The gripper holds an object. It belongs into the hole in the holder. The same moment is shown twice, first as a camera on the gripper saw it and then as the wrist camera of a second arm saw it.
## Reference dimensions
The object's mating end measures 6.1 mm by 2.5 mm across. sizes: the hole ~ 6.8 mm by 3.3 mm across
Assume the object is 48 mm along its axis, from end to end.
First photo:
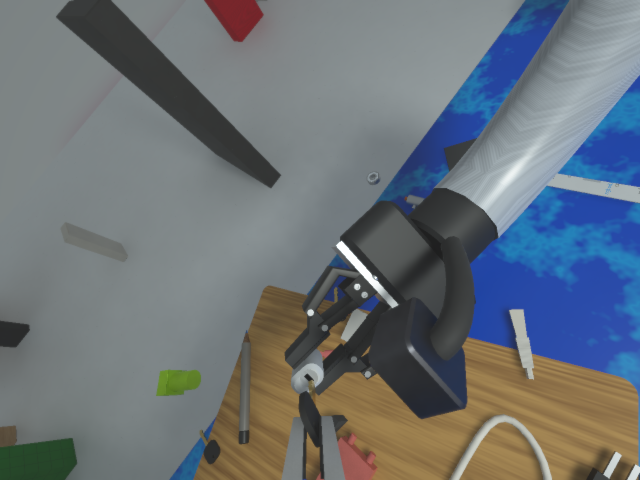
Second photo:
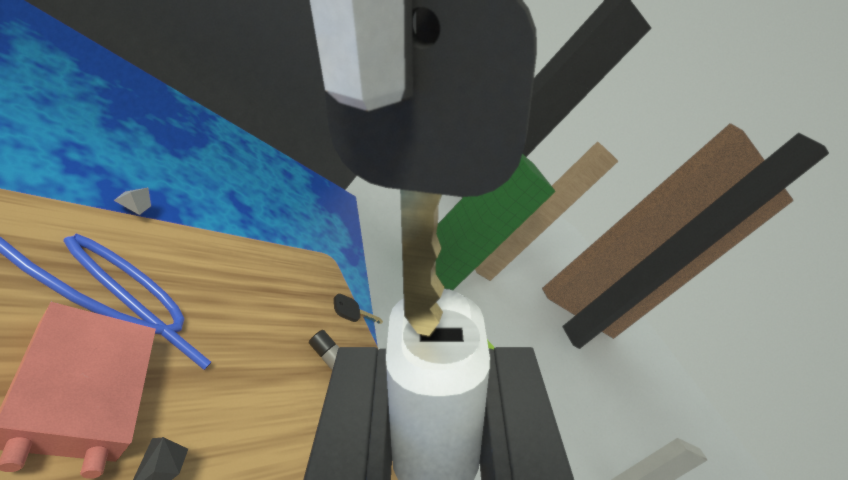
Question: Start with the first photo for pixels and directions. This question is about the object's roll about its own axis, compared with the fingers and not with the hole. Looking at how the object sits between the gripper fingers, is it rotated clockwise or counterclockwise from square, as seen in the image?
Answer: Counterclockwise

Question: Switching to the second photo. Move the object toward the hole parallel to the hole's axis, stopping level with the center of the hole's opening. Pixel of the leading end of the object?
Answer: x=425, y=334

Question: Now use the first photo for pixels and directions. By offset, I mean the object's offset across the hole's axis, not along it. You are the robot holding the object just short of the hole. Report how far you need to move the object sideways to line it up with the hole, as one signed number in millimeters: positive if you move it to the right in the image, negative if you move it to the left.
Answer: -1.6 mm

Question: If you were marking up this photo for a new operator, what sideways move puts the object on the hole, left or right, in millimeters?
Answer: Left, 1.6 mm

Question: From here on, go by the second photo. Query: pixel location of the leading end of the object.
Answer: x=425, y=329

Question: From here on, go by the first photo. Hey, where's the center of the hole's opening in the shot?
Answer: x=309, y=378

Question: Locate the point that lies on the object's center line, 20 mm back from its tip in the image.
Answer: x=311, y=399

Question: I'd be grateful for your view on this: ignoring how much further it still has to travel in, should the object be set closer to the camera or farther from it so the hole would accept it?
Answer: closer

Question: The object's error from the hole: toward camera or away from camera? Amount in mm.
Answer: Away from camera, 1.9 mm.

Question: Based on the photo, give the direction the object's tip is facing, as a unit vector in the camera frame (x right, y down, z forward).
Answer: [-0.03, -0.06, 1.00]

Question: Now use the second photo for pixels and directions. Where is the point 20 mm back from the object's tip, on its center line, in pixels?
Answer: x=425, y=216

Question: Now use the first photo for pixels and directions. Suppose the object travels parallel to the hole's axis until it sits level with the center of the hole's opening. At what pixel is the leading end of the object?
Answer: x=311, y=381

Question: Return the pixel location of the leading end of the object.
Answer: x=311, y=381

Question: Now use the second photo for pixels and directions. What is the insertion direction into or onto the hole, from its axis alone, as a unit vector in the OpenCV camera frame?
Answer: [0.00, 0.85, 0.53]

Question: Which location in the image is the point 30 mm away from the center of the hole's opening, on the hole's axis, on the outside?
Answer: x=446, y=154

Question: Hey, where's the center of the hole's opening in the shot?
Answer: x=441, y=334

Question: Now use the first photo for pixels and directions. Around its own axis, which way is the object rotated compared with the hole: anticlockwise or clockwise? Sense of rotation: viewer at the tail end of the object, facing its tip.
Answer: clockwise

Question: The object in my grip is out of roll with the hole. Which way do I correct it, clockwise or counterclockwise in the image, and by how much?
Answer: Counterclockwise, by 15°.

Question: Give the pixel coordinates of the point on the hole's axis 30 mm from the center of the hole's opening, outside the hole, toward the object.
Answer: x=308, y=406
